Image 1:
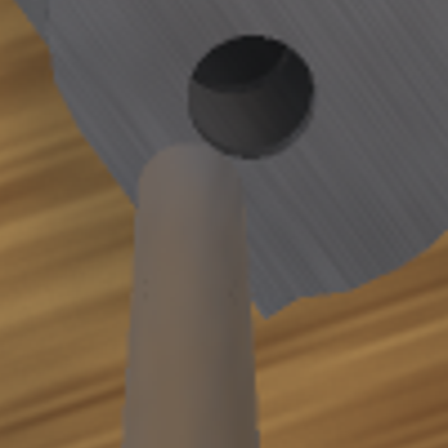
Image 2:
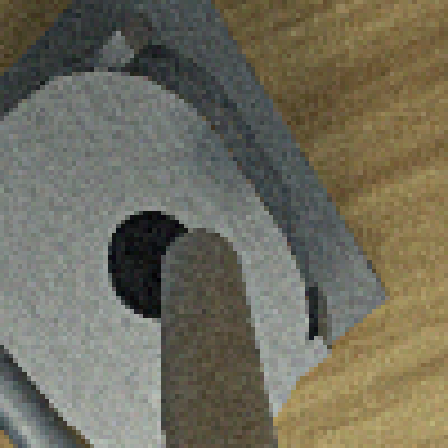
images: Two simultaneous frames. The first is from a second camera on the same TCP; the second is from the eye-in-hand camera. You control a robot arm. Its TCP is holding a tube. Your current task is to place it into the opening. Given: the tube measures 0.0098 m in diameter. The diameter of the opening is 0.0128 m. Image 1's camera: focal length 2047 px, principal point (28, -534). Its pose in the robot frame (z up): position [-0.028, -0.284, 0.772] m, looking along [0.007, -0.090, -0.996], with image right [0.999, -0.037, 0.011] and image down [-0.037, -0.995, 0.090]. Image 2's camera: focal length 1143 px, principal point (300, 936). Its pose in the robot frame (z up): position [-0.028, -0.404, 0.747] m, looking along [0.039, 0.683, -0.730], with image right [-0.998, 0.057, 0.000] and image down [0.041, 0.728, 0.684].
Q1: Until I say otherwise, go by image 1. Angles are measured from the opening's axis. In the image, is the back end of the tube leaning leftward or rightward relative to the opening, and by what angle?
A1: Leftward, 5°

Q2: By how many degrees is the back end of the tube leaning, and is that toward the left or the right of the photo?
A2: 5°, toward the left.

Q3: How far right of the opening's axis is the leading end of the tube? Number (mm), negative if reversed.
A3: -8

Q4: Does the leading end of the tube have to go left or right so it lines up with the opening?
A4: Right

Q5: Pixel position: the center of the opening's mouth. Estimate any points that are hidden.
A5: (251, 97)

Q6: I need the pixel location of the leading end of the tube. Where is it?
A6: (190, 194)

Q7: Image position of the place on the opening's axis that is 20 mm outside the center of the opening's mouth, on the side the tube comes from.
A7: (278, 186)

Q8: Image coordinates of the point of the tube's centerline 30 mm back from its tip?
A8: (190, 366)

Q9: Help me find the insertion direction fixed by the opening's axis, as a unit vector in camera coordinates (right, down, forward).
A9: [-0.01, -0.09, 1.00]

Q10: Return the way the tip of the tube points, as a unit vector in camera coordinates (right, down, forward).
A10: [0.08, -0.09, 0.99]

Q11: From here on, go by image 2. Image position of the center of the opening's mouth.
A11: (155, 266)

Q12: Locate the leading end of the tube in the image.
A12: (202, 275)

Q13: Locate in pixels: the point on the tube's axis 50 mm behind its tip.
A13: (217, 423)

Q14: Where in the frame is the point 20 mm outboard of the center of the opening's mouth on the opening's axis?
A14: (139, 309)

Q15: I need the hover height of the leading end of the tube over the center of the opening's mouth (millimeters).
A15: 16 mm

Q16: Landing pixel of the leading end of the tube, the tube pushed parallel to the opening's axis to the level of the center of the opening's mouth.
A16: (210, 243)

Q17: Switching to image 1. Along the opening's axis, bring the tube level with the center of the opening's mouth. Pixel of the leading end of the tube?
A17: (175, 122)

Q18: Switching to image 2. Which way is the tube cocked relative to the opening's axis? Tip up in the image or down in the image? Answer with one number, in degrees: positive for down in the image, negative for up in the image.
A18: 0
